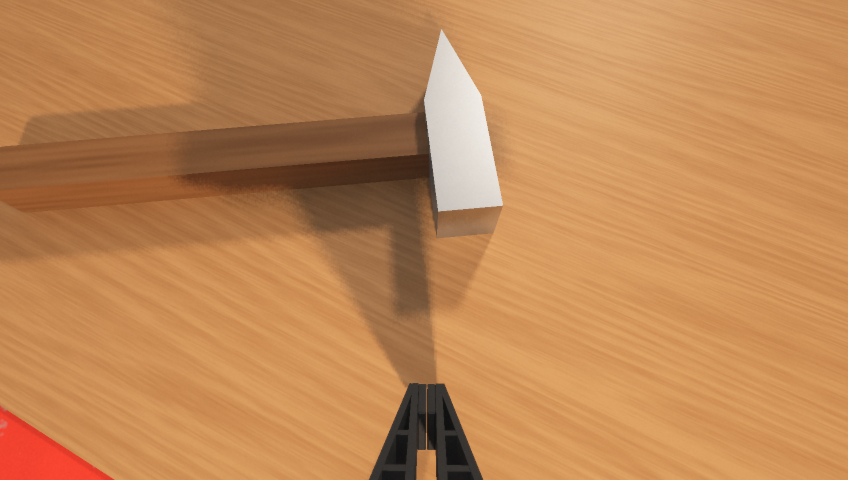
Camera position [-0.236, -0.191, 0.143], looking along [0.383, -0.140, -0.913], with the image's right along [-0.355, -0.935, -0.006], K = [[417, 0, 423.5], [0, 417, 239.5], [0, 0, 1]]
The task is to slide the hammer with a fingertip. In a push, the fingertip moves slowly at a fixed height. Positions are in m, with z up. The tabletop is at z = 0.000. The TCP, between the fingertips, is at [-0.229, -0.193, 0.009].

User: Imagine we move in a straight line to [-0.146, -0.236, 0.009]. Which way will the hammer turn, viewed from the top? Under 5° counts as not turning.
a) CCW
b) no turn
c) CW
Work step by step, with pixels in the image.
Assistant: The push goes from [426, 400] to [453, 146].
In the image, it goes mostly up.
The center of mass is at [428, 147].
The push's line passes right of the center of mass.
Pushing up, right of the center of mass, turns it counterclockwise.
Answer: a

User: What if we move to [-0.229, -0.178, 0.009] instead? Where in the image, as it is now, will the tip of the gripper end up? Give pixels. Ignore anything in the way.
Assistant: [379, 420]
